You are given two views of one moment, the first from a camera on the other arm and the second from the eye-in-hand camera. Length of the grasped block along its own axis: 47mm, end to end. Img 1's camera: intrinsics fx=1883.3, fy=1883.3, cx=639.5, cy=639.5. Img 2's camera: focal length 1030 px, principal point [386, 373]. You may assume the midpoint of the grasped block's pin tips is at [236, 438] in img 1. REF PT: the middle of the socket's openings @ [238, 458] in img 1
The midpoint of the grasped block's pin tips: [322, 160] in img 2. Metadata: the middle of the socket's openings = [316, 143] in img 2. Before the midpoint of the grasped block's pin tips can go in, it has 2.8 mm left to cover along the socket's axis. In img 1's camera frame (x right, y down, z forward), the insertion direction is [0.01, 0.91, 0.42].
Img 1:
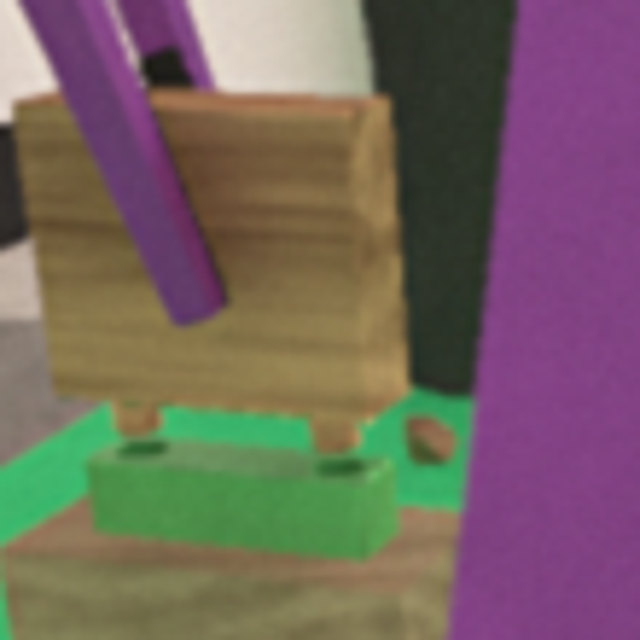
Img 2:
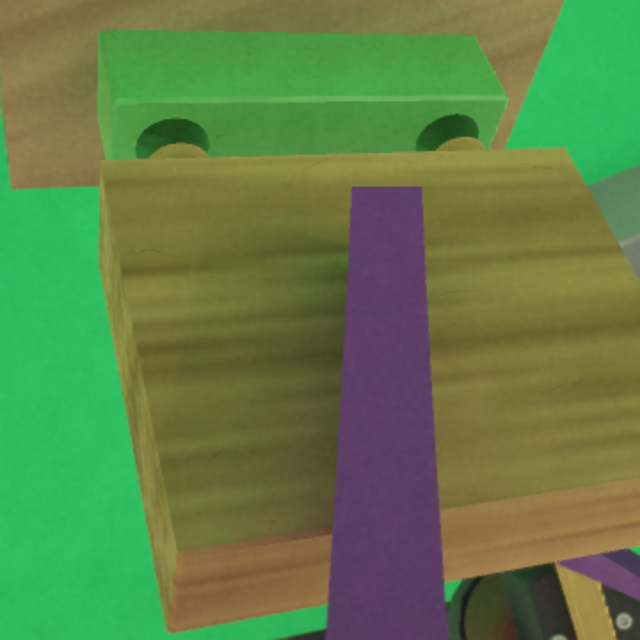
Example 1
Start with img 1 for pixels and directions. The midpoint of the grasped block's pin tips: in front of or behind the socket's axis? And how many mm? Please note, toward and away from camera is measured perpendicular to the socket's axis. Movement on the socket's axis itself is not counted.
behind, 0.2 mm
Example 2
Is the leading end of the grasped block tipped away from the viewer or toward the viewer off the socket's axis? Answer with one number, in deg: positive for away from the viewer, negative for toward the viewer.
0
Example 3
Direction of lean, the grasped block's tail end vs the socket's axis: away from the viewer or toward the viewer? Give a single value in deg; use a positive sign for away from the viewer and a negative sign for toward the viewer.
0
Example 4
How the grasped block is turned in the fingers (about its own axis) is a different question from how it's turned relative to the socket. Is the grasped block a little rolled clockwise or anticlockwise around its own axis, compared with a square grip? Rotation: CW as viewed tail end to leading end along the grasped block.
clockwise
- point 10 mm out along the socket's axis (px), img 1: [230, 390]
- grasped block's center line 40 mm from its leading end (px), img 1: [204, 152]
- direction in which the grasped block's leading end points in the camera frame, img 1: [0.02, 0.91, 0.41]
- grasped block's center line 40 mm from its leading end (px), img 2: [439, 476]
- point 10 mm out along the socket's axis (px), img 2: [340, 208]
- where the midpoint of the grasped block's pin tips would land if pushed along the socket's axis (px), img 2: [316, 142]
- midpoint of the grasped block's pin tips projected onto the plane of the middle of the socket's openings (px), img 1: [238, 457]
